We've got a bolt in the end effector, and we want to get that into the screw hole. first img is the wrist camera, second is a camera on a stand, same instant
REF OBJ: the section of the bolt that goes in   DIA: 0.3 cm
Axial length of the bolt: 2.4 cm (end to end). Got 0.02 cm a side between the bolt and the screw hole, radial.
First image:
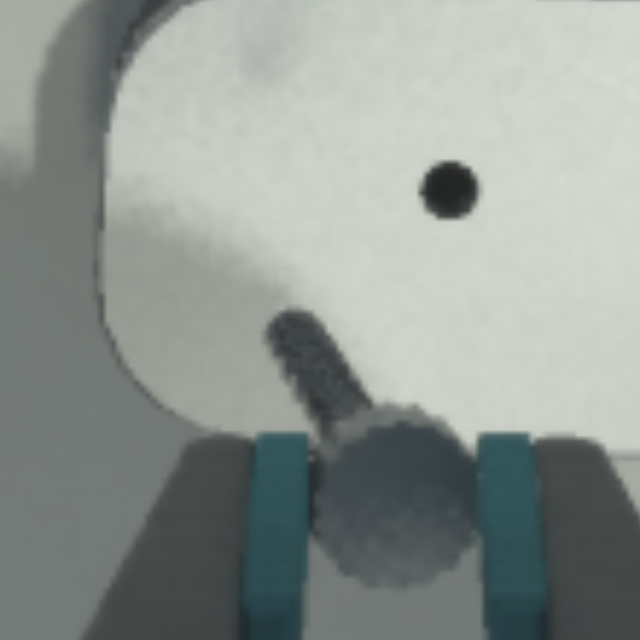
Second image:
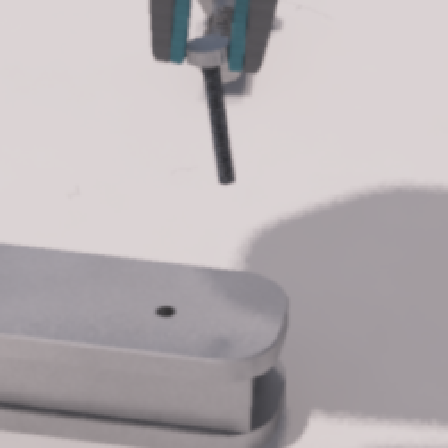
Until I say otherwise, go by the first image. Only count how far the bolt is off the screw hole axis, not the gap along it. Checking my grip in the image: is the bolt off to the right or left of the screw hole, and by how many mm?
Left, 9.5 mm
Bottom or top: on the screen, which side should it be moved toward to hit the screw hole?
top
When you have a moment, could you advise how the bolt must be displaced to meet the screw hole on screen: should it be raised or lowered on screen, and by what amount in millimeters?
Raised, 2.2 mm
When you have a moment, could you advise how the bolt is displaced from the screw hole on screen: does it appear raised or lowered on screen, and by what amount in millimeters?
Lowered, 2.2 mm
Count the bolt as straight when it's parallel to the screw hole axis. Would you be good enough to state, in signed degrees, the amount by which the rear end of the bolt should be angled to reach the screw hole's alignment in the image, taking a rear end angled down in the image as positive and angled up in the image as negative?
-3°
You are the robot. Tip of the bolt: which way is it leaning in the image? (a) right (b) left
b
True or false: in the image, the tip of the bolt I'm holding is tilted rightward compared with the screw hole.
False
